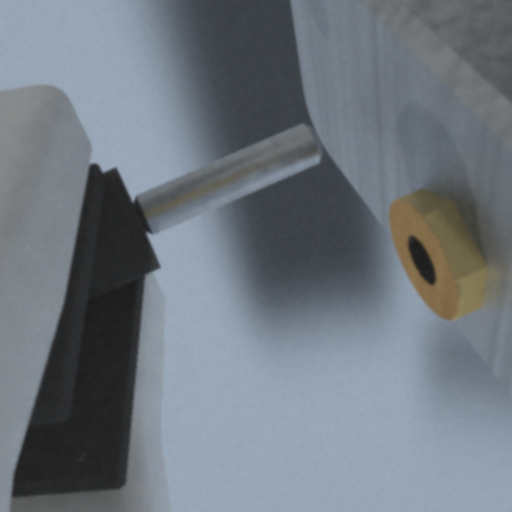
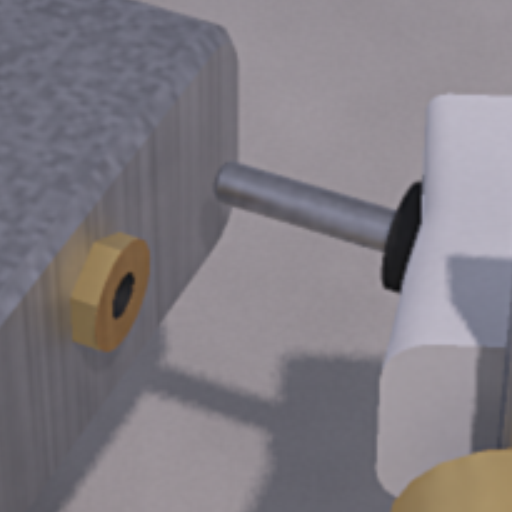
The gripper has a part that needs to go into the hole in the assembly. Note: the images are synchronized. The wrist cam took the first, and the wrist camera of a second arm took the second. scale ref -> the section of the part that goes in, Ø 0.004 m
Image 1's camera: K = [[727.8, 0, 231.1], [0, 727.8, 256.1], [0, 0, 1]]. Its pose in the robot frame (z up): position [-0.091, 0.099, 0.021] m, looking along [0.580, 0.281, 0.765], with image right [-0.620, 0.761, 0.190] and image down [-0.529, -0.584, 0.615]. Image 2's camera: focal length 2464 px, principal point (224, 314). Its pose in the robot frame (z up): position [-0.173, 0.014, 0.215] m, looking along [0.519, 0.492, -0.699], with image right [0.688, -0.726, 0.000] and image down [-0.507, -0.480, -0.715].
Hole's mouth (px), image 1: (422, 260)
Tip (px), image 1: (315, 141)
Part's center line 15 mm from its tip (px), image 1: (168, 204)
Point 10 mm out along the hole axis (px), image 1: (307, 311)
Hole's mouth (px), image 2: (122, 295)
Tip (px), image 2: (220, 179)
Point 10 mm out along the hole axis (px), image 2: (227, 330)
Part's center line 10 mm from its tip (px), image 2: (320, 210)
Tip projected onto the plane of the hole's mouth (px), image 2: (209, 176)
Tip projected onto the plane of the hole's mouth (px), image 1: (326, 136)

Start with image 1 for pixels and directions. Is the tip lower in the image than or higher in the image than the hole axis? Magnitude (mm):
13 mm higher

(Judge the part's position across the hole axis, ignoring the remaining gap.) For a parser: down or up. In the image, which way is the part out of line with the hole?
up

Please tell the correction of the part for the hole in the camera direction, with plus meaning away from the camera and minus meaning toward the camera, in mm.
-11 mm

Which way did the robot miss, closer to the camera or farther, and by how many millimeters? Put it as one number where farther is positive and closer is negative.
+11 mm
